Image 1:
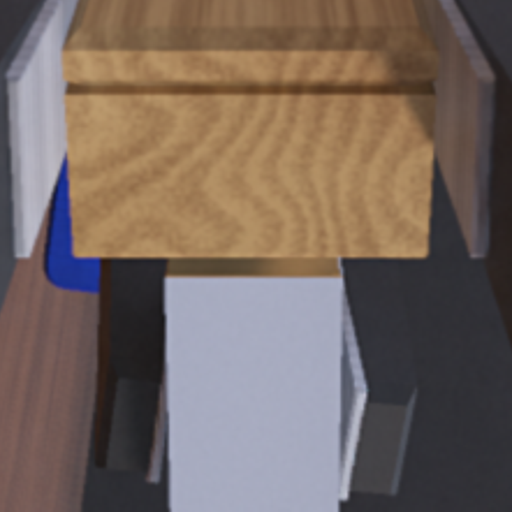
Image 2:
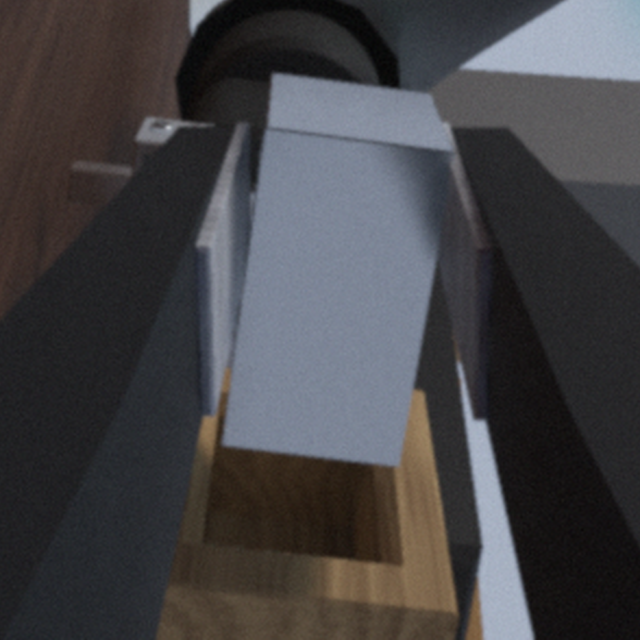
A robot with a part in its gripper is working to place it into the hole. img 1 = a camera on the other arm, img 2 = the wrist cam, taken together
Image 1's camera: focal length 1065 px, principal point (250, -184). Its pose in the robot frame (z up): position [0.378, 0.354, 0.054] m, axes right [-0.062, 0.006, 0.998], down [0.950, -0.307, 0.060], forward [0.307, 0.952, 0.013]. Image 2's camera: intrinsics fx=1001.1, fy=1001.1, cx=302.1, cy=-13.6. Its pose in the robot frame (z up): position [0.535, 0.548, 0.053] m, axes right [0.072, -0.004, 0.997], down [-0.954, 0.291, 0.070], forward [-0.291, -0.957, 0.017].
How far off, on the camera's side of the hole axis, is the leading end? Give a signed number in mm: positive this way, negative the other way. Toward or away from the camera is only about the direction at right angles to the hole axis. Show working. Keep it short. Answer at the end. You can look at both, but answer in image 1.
Leading end at (253, 224), hole at (250, 152)
Gap along the axis ≈ 9.3 mm
Pushed straight in, it lands at (253, 153)
Its miss has a component of 0.5 px nearer to the camera
Scale that way ≈ 5.53 px/mm
Offset = 0.5 / 5.53 = 0.1 mm
Final answer: 0.1

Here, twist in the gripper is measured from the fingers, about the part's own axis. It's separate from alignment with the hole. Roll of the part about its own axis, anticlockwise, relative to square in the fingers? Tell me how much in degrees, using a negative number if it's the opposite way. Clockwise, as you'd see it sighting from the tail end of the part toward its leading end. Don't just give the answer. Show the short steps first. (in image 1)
Across its leading end, its midline runs from (171, 224) to (335, 223)
Square in the fingers, that would run from (171, 226) to (335, 221)
So it's rolled about 2° anticlockwise
Final answer: 2

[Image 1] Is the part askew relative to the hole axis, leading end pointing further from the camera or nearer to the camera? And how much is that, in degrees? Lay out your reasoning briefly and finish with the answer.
Leading end at (253, 224)
30 mm back along its center line: (254, 449)
If it were straight, that would be at (253, 430)
The difference has a component of 19.9 px nearer to the camera
At about 7.21 px/mm, that's 19.9 / 7.21 = 2.8 mm
Its tail end leans asin(2.8 / 30) = 5° that way, so its leading end points further from the camera
Final answer: further, 5°
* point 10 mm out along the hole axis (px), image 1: (250, 228)
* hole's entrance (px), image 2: (295, 470)
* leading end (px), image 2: (309, 403)
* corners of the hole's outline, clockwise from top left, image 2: (219, 402), (373, 420), (384, 549), (203, 528)
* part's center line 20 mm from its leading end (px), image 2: (335, 239)
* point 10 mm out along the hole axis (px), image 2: (307, 397)
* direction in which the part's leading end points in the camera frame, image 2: [-0.14, 0.97, 0.20]
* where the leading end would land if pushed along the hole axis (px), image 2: (298, 469)
